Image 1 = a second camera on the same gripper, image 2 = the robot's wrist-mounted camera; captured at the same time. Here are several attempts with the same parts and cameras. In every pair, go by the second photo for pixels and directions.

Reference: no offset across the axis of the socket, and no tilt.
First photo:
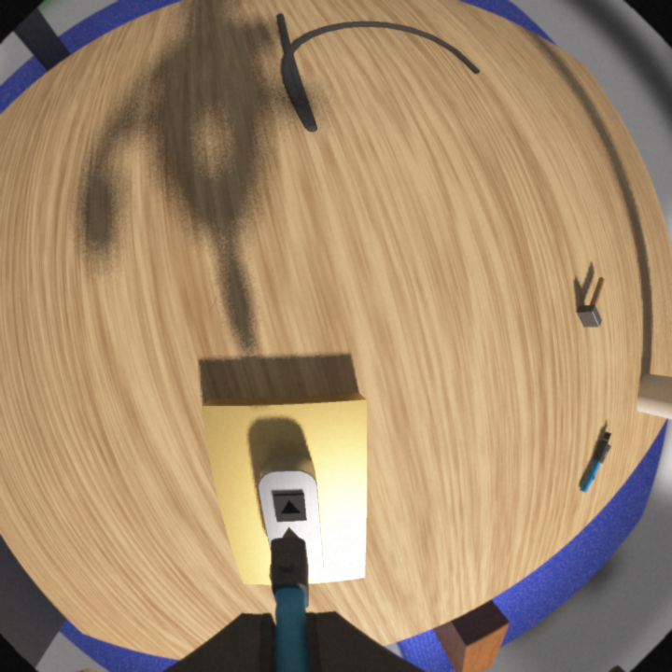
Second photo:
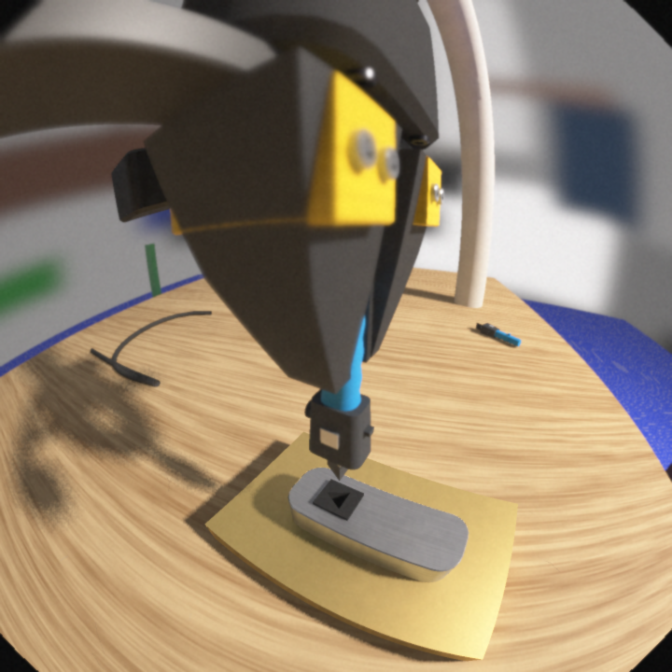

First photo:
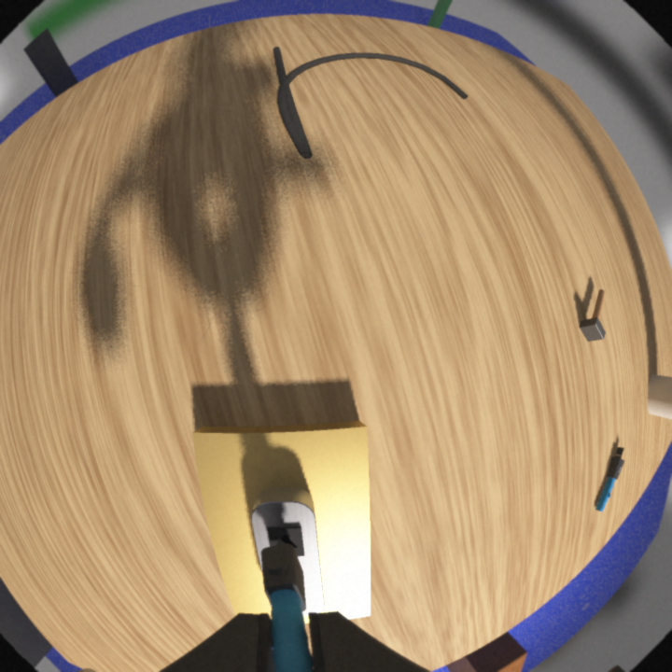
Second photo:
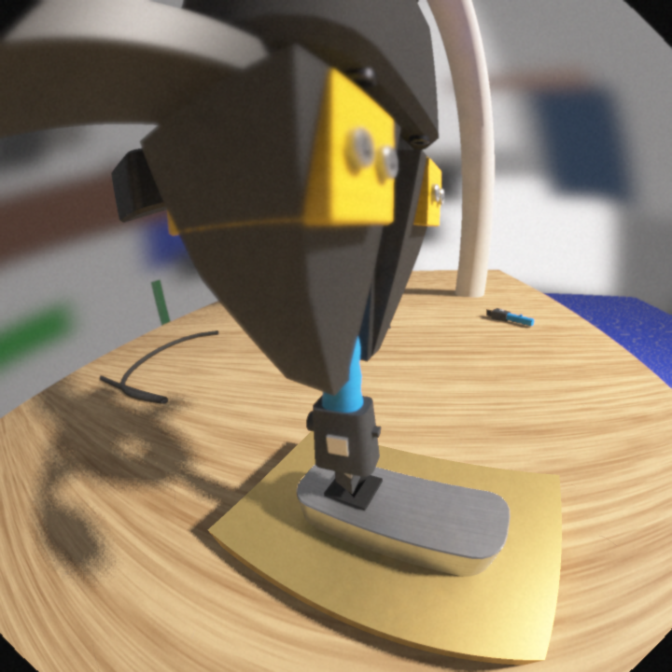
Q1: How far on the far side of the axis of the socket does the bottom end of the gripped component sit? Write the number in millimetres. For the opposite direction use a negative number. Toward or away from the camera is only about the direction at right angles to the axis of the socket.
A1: -1.3
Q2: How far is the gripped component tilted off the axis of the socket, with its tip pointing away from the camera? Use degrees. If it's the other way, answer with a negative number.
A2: -4
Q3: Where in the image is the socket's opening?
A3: [353, 486]
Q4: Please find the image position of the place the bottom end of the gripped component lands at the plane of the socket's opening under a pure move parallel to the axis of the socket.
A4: [350, 489]
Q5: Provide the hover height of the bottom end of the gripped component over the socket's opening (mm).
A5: 2.7 mm

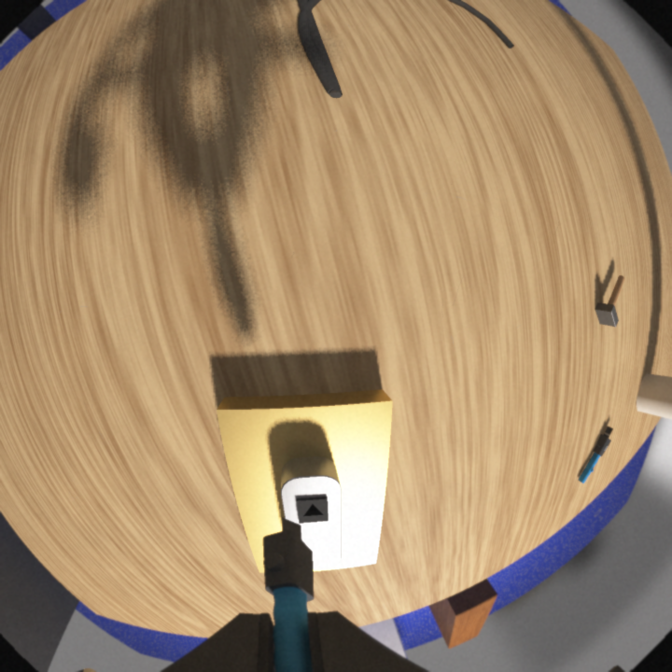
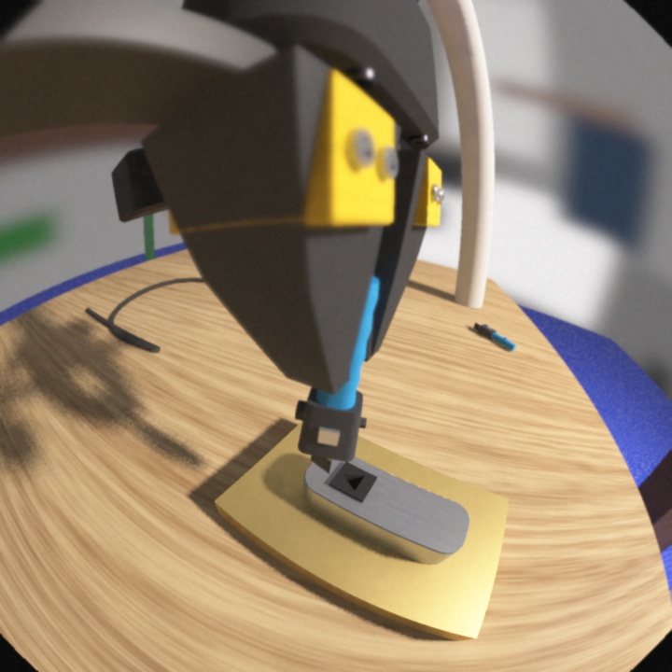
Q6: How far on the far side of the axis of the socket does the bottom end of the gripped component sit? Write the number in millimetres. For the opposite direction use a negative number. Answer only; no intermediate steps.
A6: -6.3
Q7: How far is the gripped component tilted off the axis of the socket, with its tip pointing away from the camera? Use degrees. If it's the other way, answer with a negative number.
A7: 0
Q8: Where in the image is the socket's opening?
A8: [354, 480]
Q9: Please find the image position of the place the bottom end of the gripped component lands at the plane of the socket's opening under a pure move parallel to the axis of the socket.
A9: [320, 485]
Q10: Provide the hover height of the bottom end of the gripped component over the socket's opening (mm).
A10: 15.6 mm

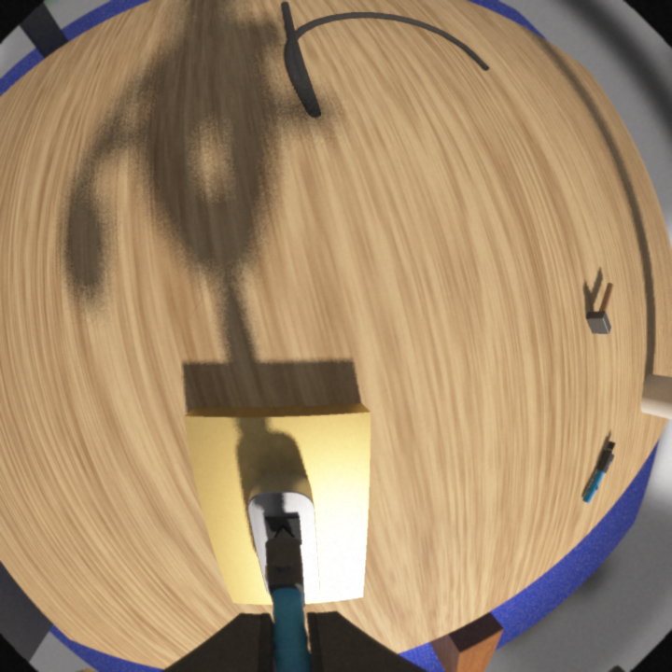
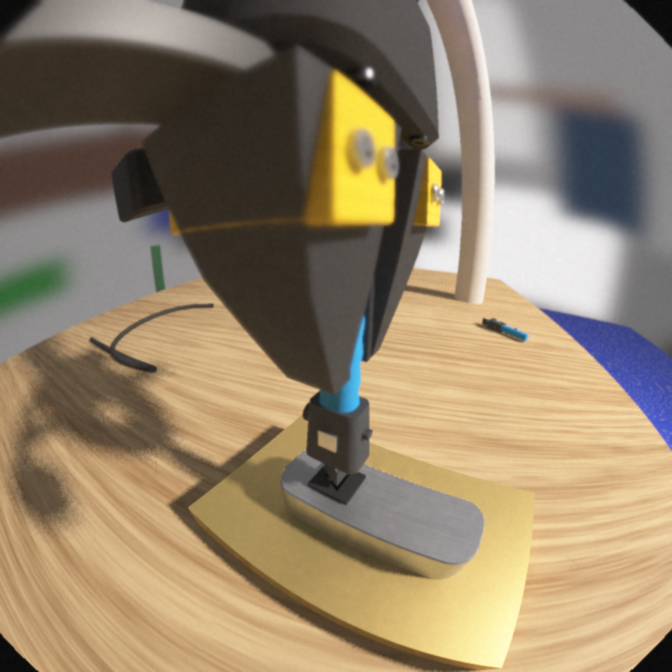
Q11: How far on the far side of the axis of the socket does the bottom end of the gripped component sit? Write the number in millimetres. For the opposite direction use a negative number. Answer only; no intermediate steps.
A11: 0.1
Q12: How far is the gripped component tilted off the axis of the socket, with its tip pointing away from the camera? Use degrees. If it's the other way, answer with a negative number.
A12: -1
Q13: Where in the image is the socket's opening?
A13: [337, 479]
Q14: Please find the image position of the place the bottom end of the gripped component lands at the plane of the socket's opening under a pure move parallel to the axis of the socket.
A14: [336, 479]
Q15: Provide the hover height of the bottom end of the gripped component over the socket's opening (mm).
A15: 2.0 mm
